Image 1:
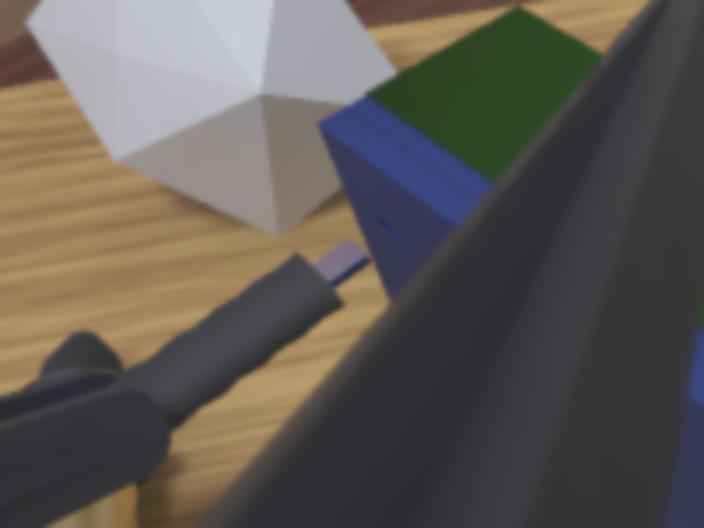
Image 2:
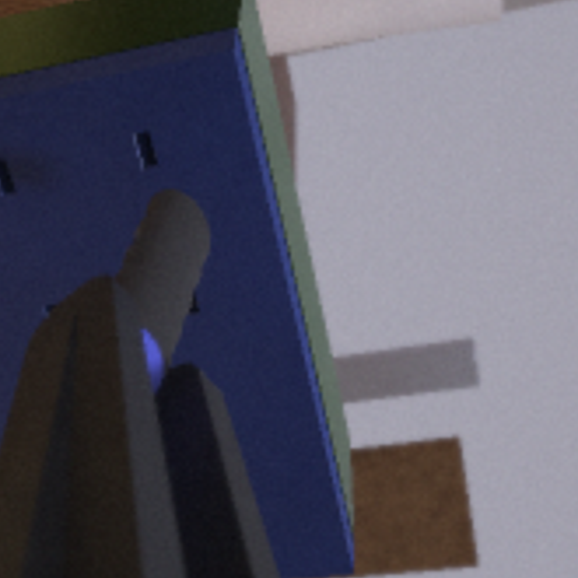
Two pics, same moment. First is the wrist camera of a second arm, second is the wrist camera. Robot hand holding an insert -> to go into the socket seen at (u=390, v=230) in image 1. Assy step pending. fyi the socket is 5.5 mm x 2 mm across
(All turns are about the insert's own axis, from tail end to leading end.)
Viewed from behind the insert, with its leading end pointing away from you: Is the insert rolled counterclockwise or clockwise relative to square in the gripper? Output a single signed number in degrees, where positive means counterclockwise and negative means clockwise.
-26
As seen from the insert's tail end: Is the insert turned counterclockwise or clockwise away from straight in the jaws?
clockwise
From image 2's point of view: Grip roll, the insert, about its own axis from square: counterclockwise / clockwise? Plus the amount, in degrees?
clockwise, 26 degrees
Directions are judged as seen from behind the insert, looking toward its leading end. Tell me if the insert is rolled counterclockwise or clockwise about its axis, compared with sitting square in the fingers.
clockwise
